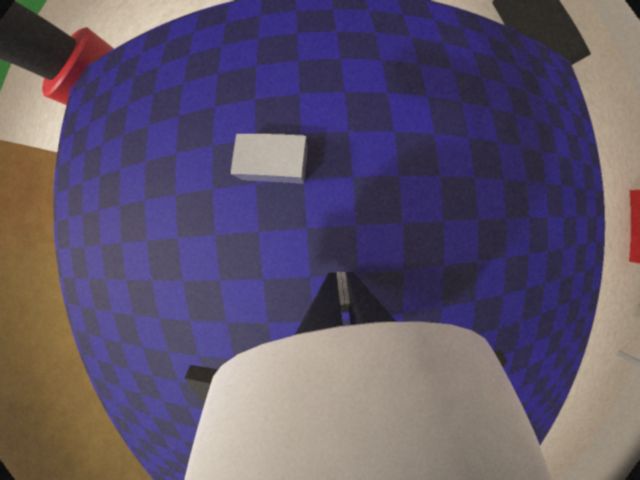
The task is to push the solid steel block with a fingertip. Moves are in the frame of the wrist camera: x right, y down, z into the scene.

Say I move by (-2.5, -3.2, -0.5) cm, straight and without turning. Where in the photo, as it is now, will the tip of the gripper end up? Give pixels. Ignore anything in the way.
(288, 209)

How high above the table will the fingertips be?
1.3 cm

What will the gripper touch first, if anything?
Nothing
